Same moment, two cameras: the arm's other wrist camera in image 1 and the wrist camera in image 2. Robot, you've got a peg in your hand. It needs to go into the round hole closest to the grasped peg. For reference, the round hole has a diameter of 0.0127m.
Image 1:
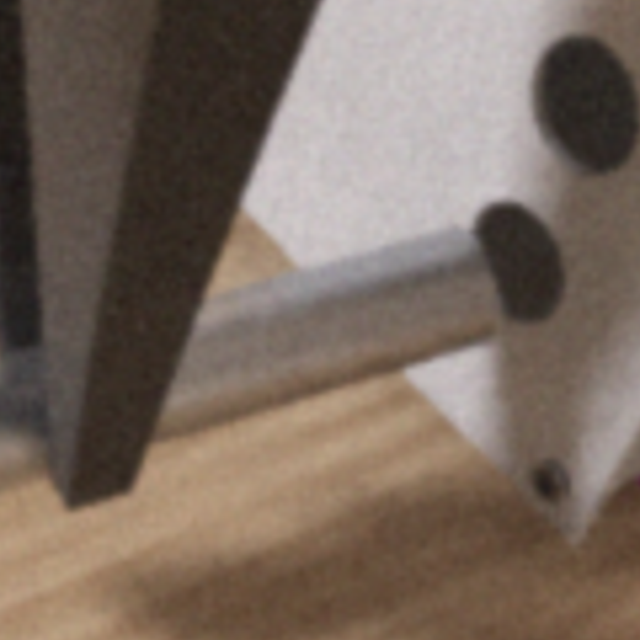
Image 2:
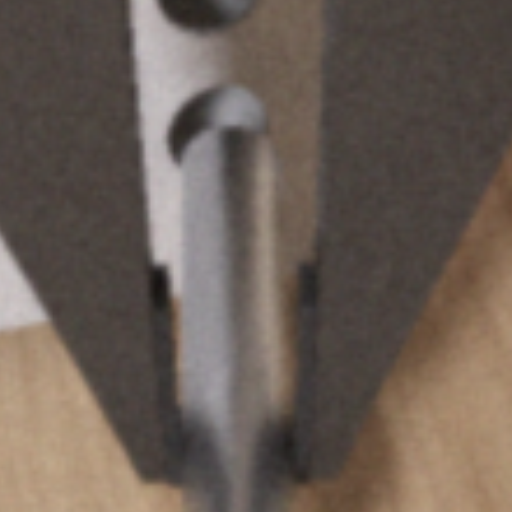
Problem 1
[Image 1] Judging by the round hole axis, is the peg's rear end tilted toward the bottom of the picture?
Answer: no
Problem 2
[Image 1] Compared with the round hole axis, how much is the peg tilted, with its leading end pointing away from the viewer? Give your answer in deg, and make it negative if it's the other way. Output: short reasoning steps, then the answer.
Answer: If it were straight, the peg would be seen about 51° from end-on
It's seen about 65° from end-on
Its rear end leans 65 - 51 = 14° away from the viewer, so its leading end points toward the viewer
Answer: -14
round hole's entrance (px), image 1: (515, 263)
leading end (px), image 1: (466, 286)
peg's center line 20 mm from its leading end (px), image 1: (277, 342)
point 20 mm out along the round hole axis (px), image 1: (364, 336)
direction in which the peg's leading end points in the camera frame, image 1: [0.93, -0.31, 0.22]
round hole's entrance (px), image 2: (217, 134)
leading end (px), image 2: (231, 165)
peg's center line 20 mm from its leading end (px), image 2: (234, 292)
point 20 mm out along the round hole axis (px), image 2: (262, 234)
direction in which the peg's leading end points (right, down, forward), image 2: [-0.05, -0.87, 0.50]
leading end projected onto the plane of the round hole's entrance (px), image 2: (217, 134)
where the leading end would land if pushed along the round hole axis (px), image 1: (515, 262)
